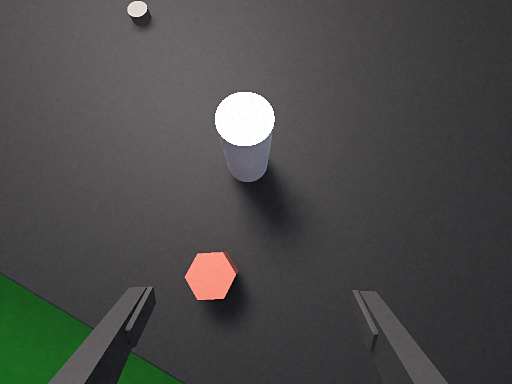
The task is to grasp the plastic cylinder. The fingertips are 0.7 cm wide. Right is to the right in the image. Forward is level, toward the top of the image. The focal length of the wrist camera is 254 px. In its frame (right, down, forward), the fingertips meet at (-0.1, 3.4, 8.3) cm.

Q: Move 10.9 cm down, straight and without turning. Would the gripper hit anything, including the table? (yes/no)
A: no

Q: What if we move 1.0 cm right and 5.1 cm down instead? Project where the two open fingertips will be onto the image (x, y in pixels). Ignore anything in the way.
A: (210, 277) and (332, 279)

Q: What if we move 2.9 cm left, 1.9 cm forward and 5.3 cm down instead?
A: (141, 241) and (258, 243)

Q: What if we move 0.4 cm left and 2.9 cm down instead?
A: (170, 282) and (316, 285)

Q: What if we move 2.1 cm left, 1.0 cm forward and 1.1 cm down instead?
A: (113, 262) and (282, 264)

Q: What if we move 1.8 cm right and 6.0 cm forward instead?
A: (215, 127) and (383, 130)

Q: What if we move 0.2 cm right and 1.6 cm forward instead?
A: (165, 243) and (351, 247)

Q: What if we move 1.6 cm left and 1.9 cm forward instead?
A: (113, 234) and (299, 238)
